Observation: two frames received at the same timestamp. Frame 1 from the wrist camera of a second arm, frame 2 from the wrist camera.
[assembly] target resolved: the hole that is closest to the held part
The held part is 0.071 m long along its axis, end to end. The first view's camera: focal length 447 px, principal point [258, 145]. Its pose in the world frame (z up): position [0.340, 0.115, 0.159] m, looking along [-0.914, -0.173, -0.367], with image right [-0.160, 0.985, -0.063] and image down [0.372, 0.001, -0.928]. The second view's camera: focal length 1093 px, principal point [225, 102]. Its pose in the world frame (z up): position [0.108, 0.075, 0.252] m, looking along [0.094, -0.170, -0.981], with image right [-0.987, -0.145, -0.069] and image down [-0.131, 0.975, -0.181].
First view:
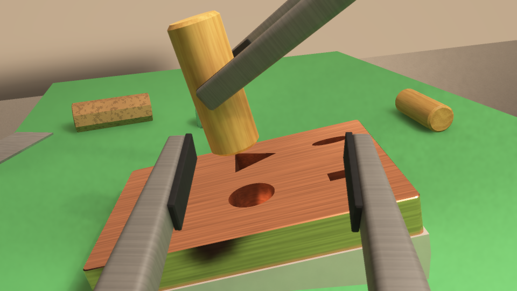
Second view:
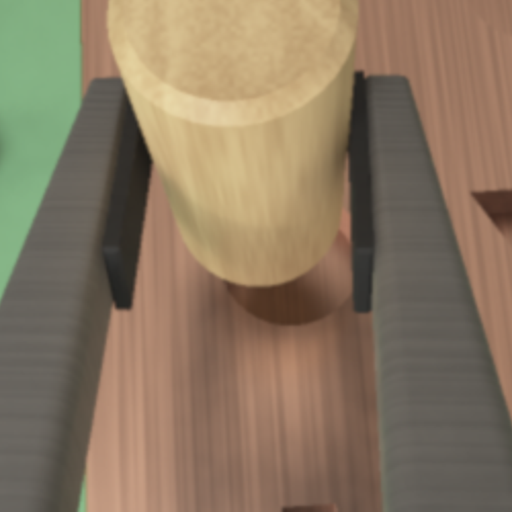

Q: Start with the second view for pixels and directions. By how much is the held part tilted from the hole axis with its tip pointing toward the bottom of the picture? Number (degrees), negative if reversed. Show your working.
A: Tip at [259, 208]
50 mm back along its center line: [242, 84]
If it were straight, that would be at [239, 110]
The difference has a component of 27.0 px toward the top of the picture
At about 7.55 px/mm, that's 27.0 / 7.55 = 3.6 mm
Its back end leans asin(3.6 / 50) = 4° that way, so its tip points toward the bottom of the picture
So: 4
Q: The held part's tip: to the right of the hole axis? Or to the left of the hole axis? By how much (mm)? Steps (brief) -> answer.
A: Tip at [259, 208], hole at [289, 253]
Gap along the axis ≈ 33.3 mm
Pushed straight in, it lands at [267, 249]
Its miss has a component of 21.8 px to the left
Scale that way ≈ 5.12 px/mm
Offset = 21.8 / 5.12 = 4.3 mm
So: left, 4.3 mm
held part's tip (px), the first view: [236, 146]
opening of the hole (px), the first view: [251, 194]
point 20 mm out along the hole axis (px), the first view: [243, 164]
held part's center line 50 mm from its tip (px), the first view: [206, 59]
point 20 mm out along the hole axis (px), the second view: [287, 230]
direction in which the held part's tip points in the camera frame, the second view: [0.07, 0.40, 0.91]
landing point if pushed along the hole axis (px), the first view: [249, 198]
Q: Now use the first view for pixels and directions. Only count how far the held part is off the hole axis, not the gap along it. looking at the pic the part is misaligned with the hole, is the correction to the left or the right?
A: to the right
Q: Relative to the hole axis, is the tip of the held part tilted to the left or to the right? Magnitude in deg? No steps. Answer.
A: right, 4°
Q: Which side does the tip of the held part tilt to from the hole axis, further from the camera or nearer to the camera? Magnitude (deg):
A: nearer, 1°
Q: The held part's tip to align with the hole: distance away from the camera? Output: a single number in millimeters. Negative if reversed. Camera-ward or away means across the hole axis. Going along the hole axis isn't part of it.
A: 4.1
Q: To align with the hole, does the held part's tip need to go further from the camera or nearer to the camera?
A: further
